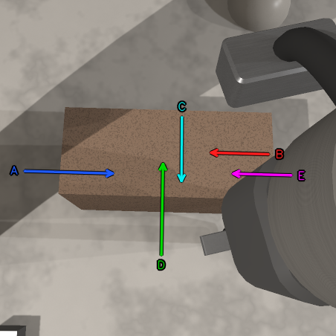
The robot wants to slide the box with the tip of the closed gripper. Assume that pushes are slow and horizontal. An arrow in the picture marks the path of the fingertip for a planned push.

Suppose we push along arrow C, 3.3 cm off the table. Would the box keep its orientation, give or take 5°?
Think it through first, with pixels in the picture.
The push goes from (181, 117) to (181, 181).
In the picture, it goes mostly down.
The center of mass is at (163, 167). Projected to the push's height, it's at (162, 171).
The push's line passes right of the center of mass.
Pushing down, right of the center of mass, turns it clockwise.
Answer: No.
